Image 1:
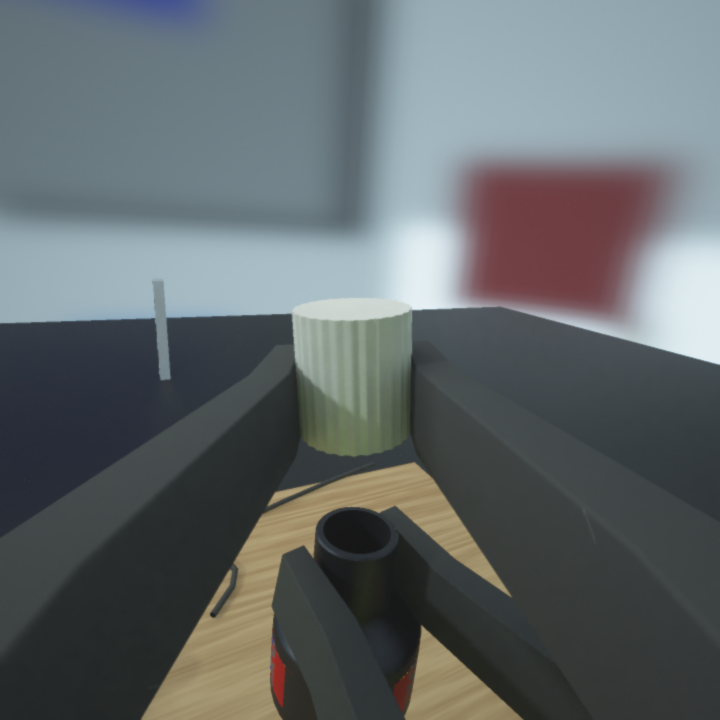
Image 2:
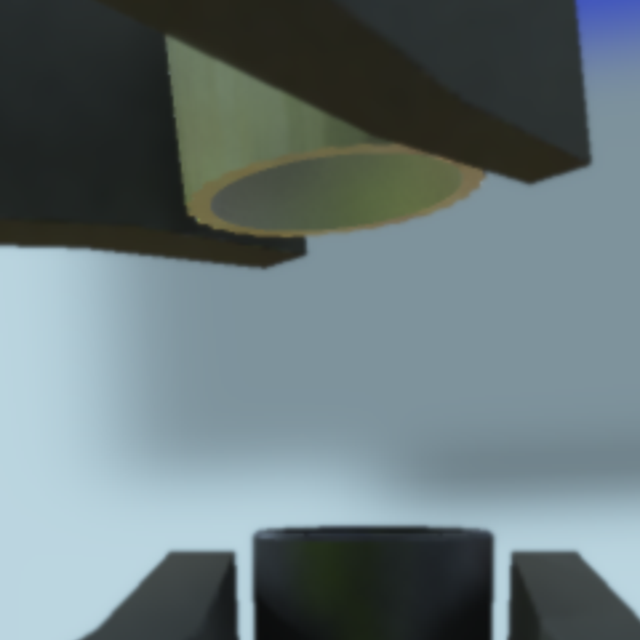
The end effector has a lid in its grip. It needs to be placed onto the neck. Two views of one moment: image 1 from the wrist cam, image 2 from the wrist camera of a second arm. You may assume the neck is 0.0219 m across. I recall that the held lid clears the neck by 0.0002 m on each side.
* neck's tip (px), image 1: (357, 530)
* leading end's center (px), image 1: (355, 428)
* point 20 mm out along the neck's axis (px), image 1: (364, 462)
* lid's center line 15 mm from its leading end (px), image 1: (353, 369)
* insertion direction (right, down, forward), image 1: [-0.09, 0.96, 0.26]
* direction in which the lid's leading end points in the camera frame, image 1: [0.02, 0.95, 0.30]
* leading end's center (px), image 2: (336, 195)
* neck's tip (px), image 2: (373, 530)
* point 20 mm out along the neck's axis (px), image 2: (373, 303)
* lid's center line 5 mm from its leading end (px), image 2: (330, 138)
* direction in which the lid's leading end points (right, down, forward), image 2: [0.11, 0.99, 0.07]
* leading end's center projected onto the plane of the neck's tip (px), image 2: (338, 529)
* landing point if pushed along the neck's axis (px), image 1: (345, 532)

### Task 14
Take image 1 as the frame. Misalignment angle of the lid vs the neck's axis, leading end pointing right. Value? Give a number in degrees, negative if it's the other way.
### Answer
7

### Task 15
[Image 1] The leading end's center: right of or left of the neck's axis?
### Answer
left

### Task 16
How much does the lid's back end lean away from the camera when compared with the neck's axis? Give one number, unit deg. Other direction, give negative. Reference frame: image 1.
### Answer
-2

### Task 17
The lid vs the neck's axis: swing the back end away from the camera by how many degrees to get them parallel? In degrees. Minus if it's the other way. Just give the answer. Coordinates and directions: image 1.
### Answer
2

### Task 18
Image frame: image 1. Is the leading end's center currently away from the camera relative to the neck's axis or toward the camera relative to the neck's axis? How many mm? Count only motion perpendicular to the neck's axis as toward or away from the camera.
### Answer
toward, 1.4 mm

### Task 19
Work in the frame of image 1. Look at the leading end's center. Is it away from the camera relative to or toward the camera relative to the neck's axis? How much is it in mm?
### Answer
toward, 1.4 mm

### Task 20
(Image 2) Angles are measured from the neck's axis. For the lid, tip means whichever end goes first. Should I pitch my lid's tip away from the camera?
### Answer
Yes.
